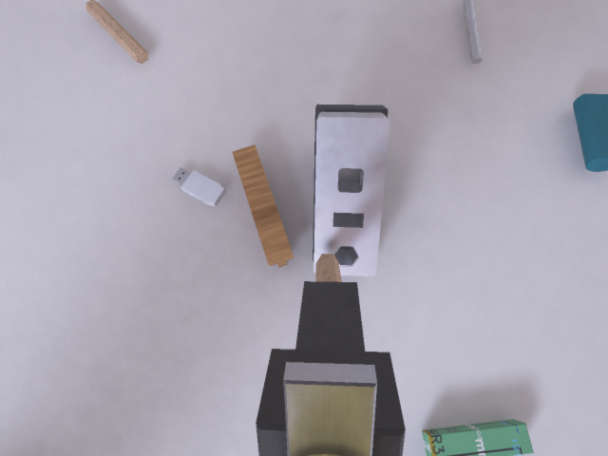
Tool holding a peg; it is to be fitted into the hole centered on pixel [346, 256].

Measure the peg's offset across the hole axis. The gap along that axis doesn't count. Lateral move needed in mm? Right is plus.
12.0 mm
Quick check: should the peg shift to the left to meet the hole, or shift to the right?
It should shift to the right.
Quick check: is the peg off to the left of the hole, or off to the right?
It's off to the left.
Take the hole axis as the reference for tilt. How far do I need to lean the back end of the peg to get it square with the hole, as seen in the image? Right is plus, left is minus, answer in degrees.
-3°
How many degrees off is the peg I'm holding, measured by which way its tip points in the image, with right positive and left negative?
-3°
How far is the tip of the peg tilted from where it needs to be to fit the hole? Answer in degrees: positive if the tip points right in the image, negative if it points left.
-3°
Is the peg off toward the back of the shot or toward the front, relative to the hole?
Toward the front
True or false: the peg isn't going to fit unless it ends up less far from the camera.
False
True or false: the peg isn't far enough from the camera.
True
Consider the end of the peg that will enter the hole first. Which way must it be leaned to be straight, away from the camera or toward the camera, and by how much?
Toward the camera, 8°
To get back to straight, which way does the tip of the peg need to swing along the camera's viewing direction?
Toward the camera
